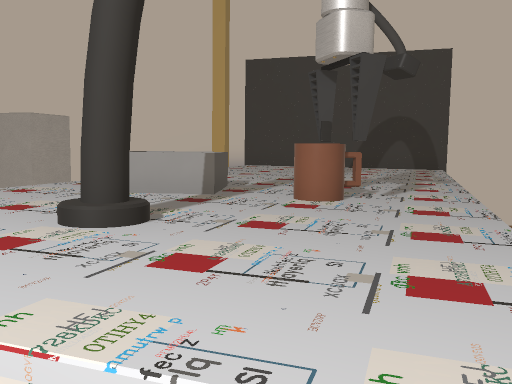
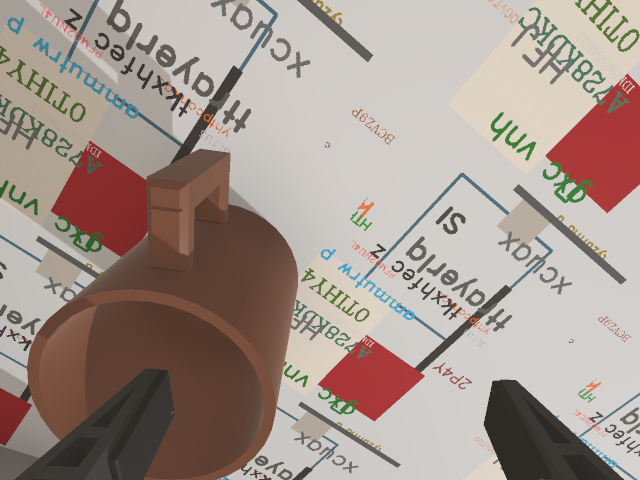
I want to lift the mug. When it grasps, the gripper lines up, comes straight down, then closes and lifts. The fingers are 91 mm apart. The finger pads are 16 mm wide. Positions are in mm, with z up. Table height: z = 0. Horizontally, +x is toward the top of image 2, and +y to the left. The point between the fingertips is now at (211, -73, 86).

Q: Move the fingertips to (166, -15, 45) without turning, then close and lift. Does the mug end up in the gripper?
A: No.
